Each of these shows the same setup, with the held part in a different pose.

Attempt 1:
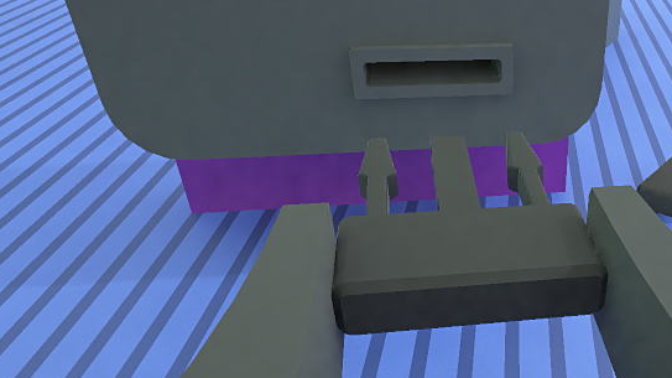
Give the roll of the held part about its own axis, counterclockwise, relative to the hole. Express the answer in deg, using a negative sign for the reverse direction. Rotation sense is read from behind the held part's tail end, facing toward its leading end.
0

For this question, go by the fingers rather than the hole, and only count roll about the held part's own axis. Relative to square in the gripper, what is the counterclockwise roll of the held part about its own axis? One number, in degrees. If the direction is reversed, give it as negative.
0

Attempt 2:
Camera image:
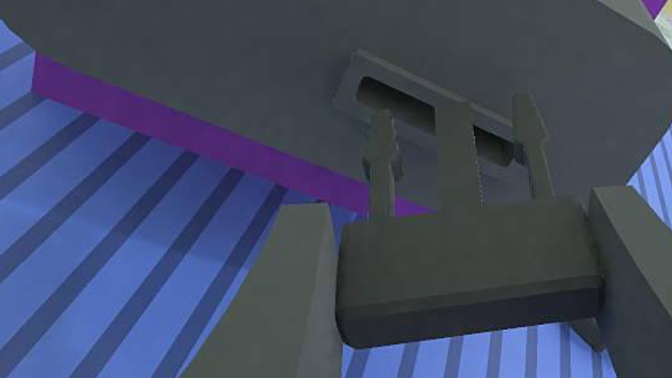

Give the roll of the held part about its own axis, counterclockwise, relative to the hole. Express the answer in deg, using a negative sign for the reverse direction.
34

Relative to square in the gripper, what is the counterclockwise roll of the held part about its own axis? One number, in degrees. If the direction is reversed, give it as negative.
7

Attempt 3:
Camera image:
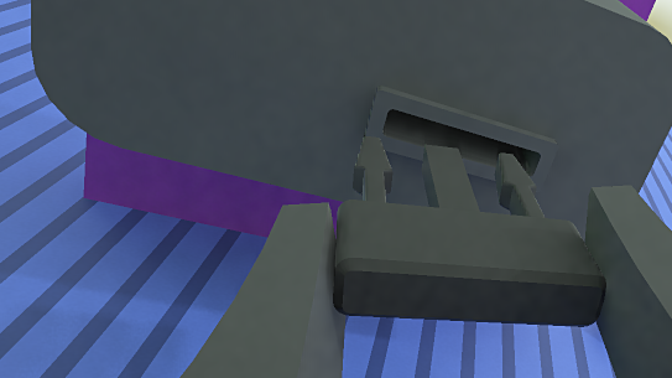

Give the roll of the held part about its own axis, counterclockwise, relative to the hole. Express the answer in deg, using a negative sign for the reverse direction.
9

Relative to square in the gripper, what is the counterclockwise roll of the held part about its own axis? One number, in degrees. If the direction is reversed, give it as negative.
-11

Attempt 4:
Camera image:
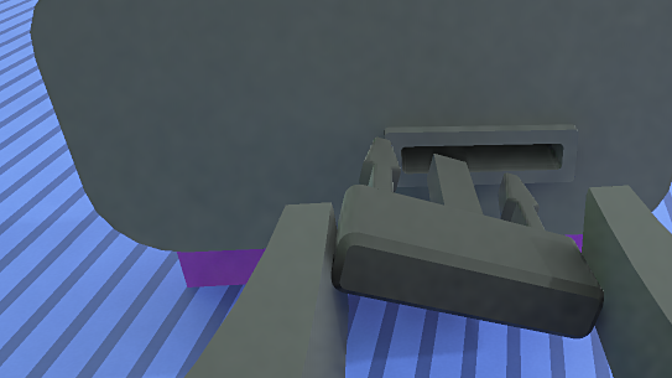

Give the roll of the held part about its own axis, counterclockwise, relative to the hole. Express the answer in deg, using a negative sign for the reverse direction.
-17

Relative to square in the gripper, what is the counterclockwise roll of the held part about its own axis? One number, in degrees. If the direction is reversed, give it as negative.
-19

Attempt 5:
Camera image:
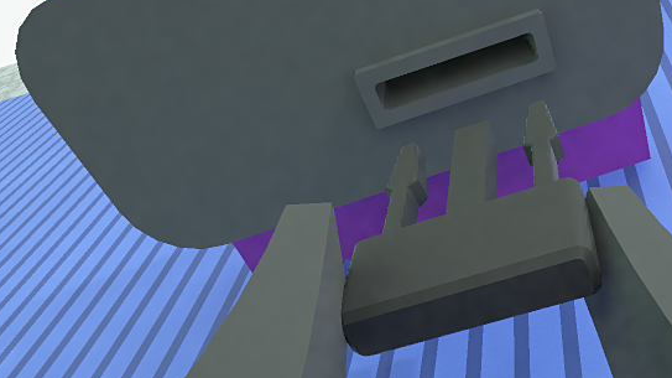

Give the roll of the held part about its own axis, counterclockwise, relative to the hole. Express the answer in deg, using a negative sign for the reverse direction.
3

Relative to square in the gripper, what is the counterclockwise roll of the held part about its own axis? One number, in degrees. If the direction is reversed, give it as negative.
21

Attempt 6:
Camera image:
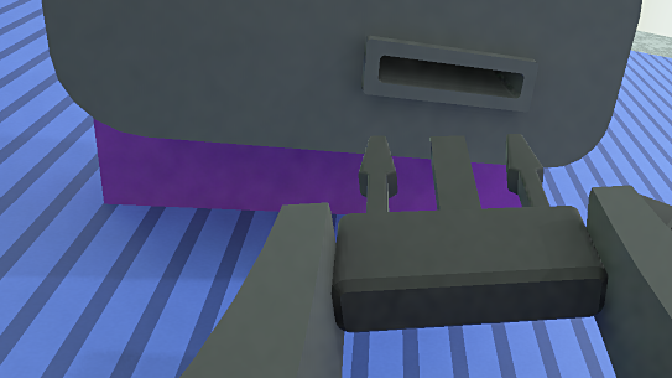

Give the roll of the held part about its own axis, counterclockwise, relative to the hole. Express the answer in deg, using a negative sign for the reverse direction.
10

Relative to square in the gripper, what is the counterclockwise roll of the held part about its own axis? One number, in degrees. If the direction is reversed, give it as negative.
-2
